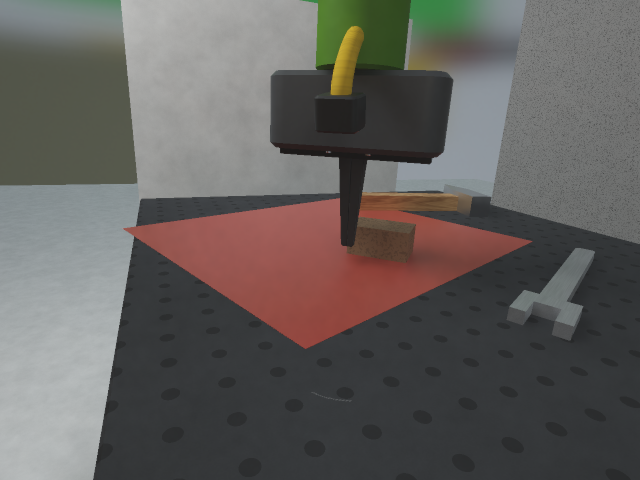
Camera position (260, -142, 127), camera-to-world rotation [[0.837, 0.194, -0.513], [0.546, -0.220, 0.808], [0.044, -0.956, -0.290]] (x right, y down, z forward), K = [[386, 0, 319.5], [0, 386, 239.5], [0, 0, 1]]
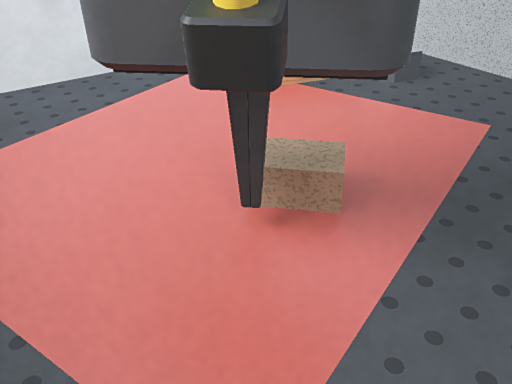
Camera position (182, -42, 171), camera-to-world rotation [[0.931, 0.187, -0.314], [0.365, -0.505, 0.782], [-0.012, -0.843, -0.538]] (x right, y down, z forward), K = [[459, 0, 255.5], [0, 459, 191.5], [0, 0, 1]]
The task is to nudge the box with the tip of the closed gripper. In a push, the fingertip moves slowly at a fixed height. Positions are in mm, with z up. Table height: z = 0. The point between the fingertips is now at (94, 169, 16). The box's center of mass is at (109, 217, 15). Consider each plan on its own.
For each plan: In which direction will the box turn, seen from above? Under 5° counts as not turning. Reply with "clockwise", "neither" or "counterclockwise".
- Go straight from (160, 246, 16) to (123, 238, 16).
counterclockwise
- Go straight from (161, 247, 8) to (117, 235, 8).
counterclockwise
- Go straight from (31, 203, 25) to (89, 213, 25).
neither
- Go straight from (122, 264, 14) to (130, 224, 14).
clockwise
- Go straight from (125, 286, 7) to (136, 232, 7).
clockwise
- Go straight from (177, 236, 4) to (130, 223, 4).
neither
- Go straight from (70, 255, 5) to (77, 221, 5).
counterclockwise
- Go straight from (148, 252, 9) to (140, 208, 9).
clockwise
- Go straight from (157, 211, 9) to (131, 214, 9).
neither
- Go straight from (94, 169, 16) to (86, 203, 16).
clockwise
